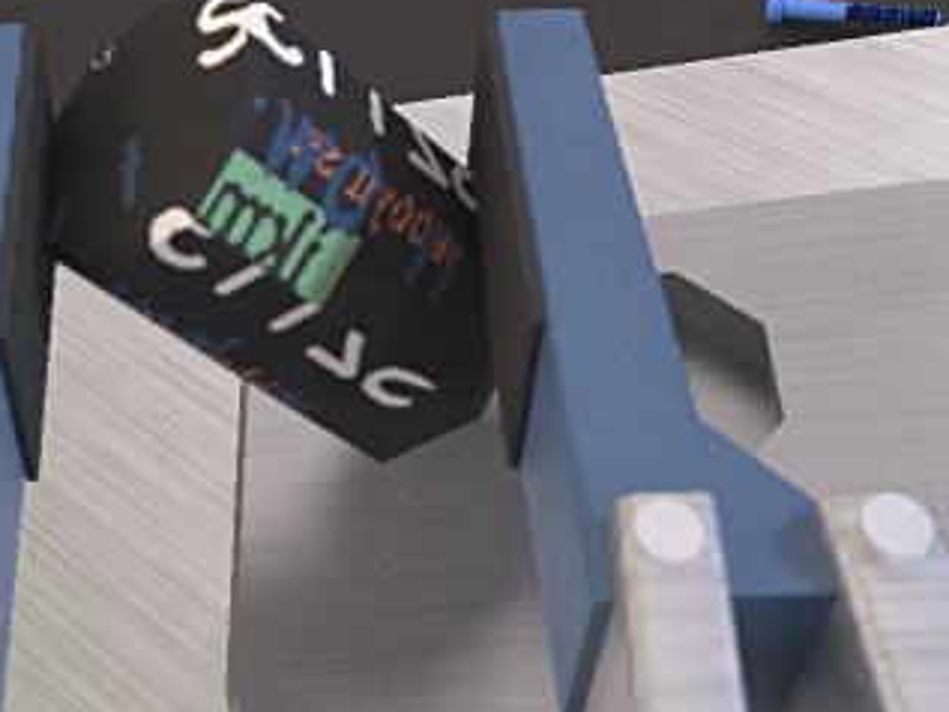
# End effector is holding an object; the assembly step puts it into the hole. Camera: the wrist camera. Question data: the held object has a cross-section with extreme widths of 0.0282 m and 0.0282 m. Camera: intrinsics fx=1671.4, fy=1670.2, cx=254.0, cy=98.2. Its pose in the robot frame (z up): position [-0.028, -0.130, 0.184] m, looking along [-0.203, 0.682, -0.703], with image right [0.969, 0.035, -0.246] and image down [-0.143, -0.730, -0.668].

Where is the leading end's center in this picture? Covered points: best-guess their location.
(425, 326)
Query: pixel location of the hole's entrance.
(636, 385)
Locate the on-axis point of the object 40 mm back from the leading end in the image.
(148, 128)
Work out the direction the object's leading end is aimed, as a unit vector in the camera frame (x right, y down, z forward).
[0.67, 0.51, 0.54]
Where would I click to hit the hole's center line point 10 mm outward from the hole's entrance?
(627, 331)
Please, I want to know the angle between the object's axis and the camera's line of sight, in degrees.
48 deg
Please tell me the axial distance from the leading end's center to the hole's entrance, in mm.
15.9 mm
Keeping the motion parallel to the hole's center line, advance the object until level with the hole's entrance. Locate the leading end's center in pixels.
(450, 410)
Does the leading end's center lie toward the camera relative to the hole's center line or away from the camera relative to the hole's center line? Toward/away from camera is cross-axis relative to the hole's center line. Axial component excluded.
Away
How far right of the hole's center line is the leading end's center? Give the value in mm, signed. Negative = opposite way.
-19.8
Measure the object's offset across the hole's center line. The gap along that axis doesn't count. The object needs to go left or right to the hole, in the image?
Right
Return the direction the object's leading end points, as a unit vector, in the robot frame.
[0.46, 0.02, -0.89]
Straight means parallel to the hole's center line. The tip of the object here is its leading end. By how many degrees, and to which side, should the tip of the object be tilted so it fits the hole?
27° to the left
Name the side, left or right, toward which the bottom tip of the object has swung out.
right
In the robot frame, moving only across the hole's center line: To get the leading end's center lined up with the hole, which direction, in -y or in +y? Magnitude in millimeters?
+y, 0.6 mm
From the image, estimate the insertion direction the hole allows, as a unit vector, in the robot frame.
[0.00, 0.00, -1.00]
